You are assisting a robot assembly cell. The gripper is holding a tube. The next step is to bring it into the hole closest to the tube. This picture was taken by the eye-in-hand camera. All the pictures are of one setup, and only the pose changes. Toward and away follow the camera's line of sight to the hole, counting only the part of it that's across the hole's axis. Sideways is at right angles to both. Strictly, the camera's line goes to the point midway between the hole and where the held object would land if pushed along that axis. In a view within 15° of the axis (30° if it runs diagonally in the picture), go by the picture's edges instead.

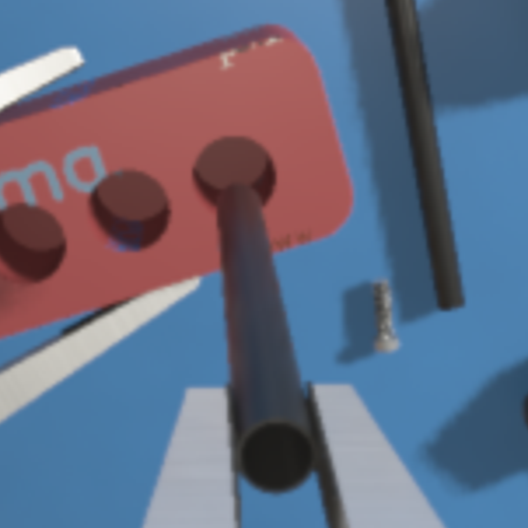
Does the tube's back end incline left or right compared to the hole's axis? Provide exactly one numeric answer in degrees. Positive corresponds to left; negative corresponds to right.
0

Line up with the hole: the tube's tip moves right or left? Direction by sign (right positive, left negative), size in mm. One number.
0.0

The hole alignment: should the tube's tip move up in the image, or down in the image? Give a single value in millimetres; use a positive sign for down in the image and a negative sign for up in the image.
0.0

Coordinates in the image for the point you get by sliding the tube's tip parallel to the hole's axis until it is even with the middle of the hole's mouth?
(234, 177)

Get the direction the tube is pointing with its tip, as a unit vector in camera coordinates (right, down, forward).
[-0.03, -0.34, 0.94]

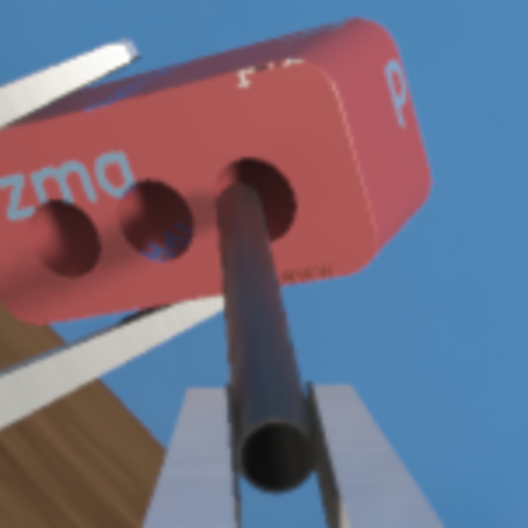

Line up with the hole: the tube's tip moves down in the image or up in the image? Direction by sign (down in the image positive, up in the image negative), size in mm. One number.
1.2

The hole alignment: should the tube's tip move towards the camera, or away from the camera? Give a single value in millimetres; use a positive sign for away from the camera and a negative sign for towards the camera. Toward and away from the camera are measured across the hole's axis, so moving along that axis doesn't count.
1.3

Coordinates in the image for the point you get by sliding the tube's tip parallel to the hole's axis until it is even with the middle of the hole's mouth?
(255, 192)

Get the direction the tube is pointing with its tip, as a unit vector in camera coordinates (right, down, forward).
[-0.03, -0.34, 0.94]

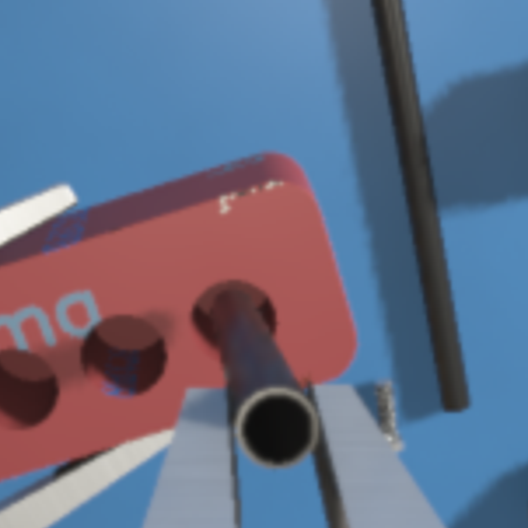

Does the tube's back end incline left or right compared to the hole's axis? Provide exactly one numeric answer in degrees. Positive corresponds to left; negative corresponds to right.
-2

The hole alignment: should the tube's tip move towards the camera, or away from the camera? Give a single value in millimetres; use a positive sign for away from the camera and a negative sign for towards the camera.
4.9

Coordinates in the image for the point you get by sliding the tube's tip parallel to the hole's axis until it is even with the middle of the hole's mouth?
(231, 297)

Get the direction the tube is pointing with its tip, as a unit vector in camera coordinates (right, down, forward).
[-0.04, -0.16, 0.99]

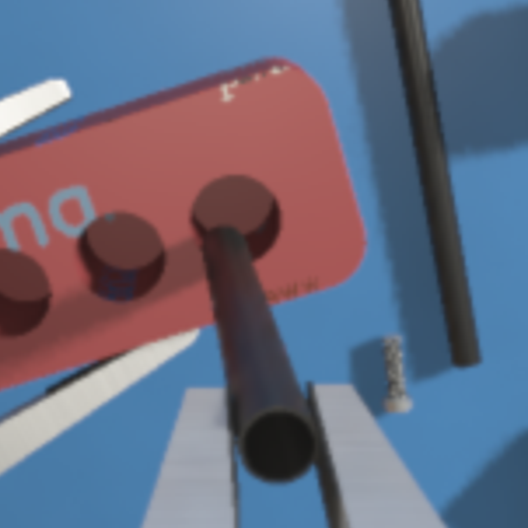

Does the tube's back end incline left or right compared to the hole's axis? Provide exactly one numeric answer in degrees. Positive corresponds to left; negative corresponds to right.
-1

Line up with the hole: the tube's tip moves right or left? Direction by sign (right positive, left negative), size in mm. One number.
2.2

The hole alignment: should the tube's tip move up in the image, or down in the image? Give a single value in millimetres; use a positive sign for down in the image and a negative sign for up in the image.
-4.7

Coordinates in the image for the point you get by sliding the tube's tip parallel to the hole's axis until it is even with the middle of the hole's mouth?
(223, 246)

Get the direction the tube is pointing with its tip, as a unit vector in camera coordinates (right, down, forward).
[-0.05, -0.27, 0.96]
